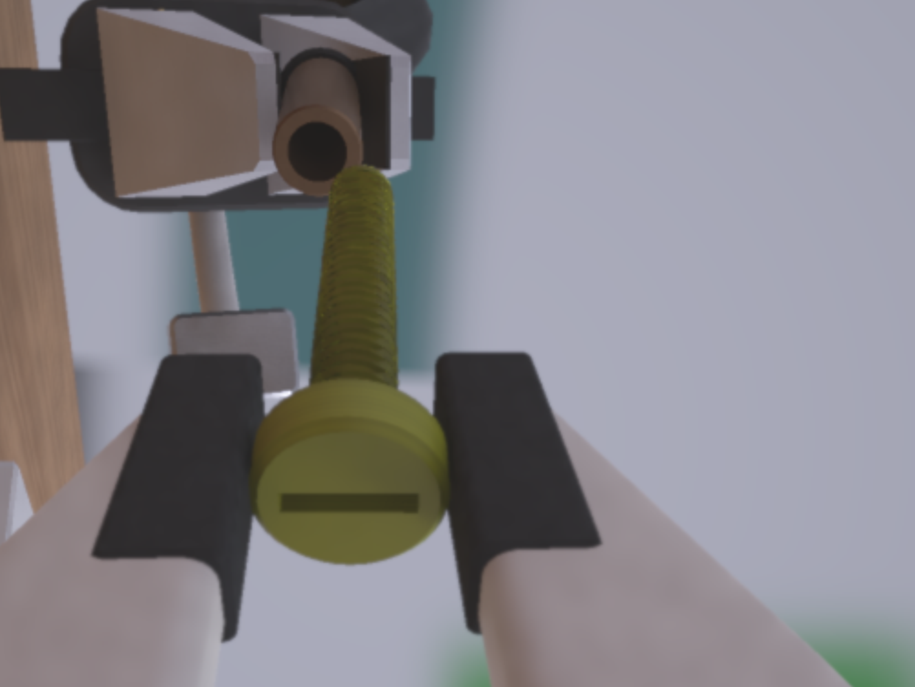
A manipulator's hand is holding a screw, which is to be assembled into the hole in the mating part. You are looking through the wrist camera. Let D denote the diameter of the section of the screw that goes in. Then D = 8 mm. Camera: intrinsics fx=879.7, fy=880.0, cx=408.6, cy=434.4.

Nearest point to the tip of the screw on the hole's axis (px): (313, 199)
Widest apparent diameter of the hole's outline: 62 px
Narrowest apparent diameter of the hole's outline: 59 px
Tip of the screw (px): (361, 194)
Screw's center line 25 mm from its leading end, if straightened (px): (366, 274)
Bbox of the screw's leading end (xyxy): [330, 164, 392, 223]
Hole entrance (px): (317, 152)
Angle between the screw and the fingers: 7°
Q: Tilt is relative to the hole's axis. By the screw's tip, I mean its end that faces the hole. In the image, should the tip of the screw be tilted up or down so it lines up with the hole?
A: down
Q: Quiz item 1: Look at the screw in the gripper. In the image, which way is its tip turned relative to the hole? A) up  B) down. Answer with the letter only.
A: A
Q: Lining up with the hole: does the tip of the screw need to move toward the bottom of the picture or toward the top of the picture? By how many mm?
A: 0.5 mm down
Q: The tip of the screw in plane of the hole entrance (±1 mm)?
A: No
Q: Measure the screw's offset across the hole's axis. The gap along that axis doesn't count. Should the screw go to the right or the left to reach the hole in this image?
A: The left
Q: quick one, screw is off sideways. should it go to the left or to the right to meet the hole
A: to the left
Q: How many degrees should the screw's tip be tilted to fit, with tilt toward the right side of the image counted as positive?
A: -2°
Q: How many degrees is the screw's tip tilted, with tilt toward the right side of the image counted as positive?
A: 2°
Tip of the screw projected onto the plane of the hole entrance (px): (358, 148)
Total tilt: 7°
